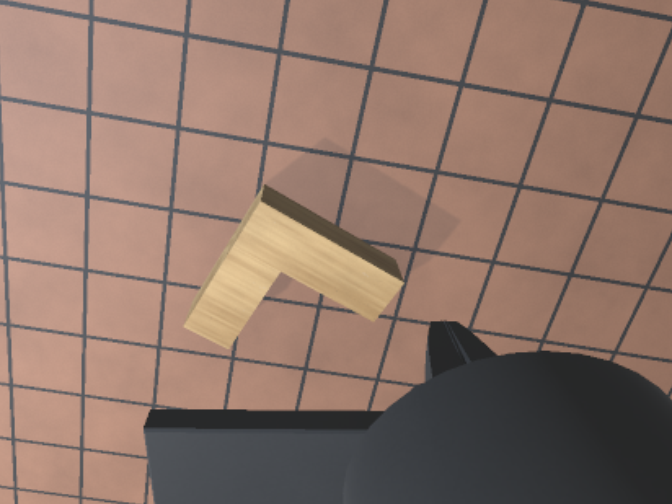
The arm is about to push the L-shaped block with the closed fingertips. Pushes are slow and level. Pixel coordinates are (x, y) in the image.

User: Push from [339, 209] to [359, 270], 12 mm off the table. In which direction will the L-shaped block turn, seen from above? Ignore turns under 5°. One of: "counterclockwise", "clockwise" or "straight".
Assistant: clockwise
